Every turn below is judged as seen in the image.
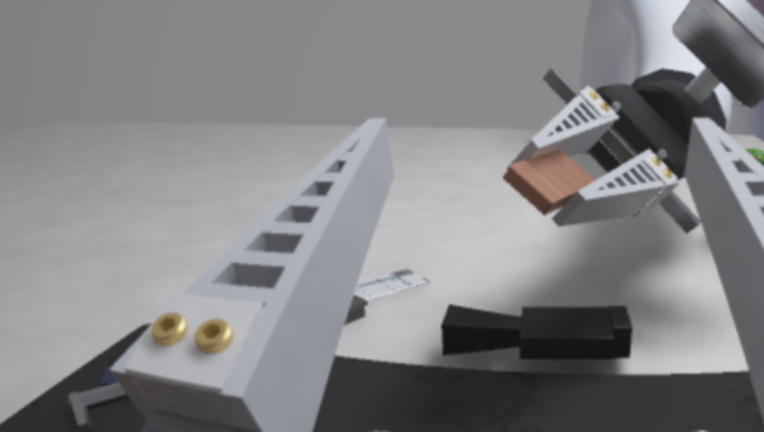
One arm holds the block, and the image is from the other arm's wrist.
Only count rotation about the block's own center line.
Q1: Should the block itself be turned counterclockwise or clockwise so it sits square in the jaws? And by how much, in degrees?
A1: clockwise, 9 deg

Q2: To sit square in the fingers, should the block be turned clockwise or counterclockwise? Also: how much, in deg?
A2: clockwise, 9 deg
